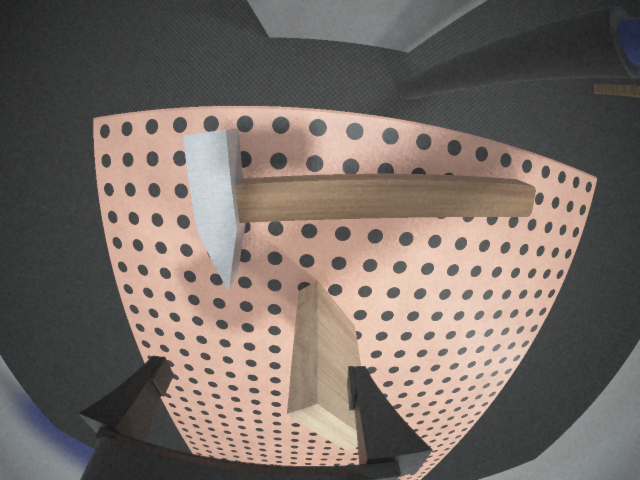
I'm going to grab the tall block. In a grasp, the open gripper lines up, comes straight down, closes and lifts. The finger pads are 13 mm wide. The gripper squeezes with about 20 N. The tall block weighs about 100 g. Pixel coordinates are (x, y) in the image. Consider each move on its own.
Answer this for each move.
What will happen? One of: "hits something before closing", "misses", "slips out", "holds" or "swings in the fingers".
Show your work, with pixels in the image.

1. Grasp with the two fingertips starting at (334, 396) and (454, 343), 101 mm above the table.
Way in: a finger hits the tall block at (338, 431).
Answer: hits something before closing

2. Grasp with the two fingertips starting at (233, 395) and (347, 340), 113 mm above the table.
Way in: clear.
Between the pads: nothing. They close 11 mm to the side of it.
Answer: misses

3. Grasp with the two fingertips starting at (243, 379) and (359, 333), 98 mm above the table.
Way in: clear.
Between the pads: nothing. They close 4 mm to the side of it.
Answer: misses
